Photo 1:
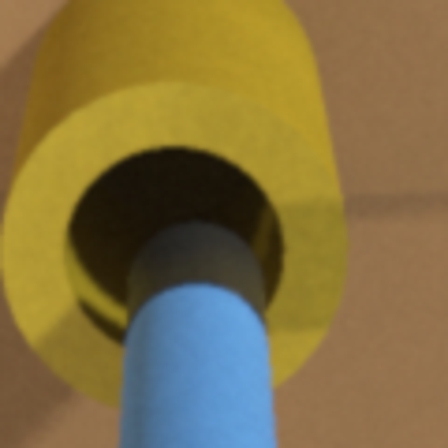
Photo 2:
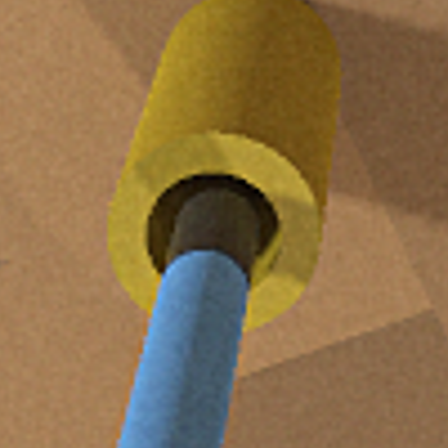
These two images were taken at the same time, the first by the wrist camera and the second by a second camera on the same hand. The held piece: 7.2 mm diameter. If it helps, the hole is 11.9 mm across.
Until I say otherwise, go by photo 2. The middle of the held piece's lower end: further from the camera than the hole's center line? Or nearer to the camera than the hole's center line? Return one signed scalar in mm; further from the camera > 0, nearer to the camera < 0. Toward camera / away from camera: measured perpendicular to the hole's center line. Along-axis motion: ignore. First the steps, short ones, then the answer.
Photo 2: leading end at [218, 225], hole at [212, 237]
Photo 1: leading end at [195, 282], hole at [174, 253]
Let g be the gap along the axis, d the offset away from photo 2's camera, and s the offset to the right in photo 2
s ≈ 0.2 mm
In photo 2 it looks -1.1 mm out along the axis: 0.43 g + 0.9 d = -1.1
In photo 1 it looks 1.5 mm out along the axis: 0.27 g - 0.63 d + 0.73 s = 1.5
Solving: g = 1.0 mm, d = -1.7 mm
Answer: -1.7
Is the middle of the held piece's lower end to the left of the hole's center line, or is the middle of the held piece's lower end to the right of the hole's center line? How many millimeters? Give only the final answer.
Right, 0.2 mm
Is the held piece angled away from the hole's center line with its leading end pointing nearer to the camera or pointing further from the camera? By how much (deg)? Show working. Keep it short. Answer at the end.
Leading end at [218, 225]
30 mm back along its center line: [180, 398]
If it were straight, that would be at [178, 398]
The difference has a component of 0.5 px nearer to the camera
At about 11.94 px/mm, that's 0.5 / 11.94 = 0.0 mm
Its back end leans asin(0.0 / 30) = 0° that way
Answer: 0°
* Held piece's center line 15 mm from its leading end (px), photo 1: [196, 368]
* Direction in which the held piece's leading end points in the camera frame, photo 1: [0.01, -0.34, 0.94]
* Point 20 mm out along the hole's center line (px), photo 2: [187, 347]
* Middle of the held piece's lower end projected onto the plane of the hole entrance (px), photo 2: [219, 219]
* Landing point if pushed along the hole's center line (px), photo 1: [195, 277]
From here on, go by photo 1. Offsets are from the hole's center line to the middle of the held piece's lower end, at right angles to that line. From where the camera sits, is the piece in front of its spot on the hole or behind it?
behind
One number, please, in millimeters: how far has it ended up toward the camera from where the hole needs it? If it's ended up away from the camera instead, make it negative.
-1.3 mm
